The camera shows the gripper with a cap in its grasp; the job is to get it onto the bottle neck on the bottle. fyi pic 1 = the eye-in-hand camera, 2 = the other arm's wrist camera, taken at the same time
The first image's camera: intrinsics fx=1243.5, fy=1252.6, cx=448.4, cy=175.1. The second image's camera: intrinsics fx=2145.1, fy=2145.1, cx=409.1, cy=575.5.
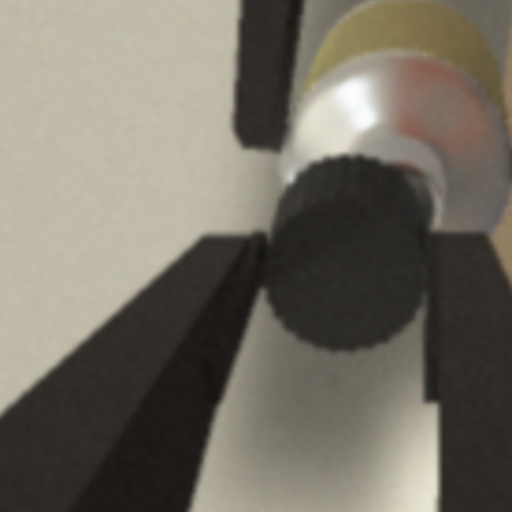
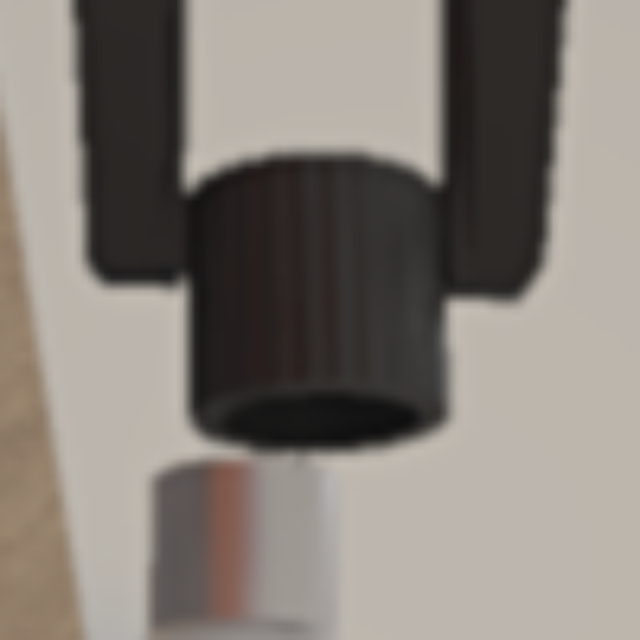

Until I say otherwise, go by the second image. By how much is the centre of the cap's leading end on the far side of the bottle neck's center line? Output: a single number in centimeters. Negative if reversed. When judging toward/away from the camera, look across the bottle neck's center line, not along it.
0.05
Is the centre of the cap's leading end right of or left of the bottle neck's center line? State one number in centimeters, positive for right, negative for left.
0.51
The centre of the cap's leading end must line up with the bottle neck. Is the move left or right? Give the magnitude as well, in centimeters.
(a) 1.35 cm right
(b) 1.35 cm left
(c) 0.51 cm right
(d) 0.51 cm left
d
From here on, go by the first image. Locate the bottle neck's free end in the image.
(393, 210)
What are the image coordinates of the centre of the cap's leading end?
(349, 224)
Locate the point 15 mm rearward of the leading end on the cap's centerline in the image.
(345, 272)
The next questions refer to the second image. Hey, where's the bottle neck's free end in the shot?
(246, 480)
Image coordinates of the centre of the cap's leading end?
(320, 421)
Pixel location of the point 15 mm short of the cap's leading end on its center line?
(313, 217)
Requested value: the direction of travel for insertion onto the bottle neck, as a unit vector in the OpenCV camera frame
[0.01, 0.98, -0.22]
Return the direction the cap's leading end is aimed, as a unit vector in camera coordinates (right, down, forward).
[0.04, 0.98, -0.21]
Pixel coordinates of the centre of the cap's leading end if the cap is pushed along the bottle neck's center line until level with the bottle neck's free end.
(320, 483)
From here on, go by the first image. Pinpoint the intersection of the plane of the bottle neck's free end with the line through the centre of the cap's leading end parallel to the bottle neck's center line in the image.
(352, 211)
